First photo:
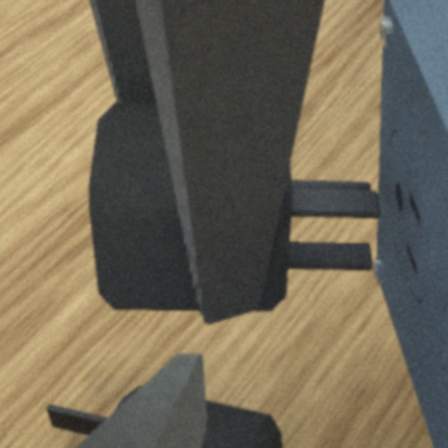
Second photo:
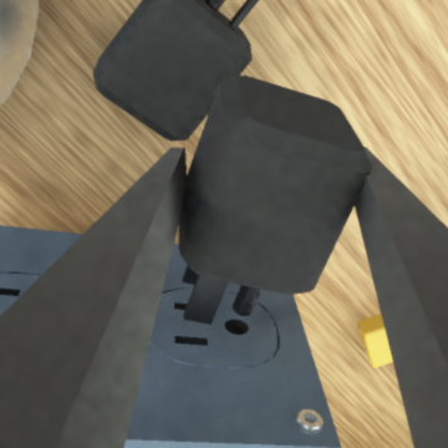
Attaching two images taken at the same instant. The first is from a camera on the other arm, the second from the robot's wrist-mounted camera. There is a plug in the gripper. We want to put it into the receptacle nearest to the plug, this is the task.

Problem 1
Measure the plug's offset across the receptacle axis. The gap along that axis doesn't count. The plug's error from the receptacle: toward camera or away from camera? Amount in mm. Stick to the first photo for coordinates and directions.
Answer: Toward camera, 1 mm.

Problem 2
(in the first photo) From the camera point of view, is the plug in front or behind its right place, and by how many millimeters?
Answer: In front, 1 mm

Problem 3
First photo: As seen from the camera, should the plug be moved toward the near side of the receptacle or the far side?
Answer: far

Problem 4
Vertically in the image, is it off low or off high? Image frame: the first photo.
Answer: High

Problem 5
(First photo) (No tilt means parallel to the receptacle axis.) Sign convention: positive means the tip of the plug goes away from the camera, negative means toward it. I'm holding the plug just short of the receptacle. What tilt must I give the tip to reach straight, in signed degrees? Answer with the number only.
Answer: 3

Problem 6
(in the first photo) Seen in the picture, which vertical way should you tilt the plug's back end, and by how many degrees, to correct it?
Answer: Down, 9°

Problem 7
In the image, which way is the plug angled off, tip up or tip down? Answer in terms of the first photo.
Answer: Tip down
